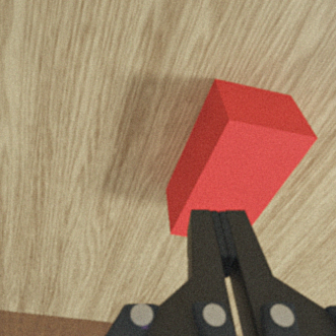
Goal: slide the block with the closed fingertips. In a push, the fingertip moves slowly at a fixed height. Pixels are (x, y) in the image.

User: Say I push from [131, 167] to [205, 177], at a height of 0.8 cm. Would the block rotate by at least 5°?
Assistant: Yes.
